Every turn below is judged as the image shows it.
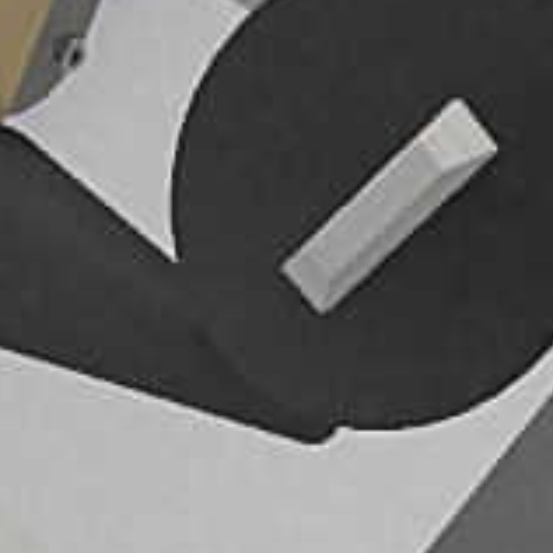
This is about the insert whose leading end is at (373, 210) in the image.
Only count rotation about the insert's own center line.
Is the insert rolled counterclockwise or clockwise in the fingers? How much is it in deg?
16° clockwise
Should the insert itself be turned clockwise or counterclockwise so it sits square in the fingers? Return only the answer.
Counterclockwise
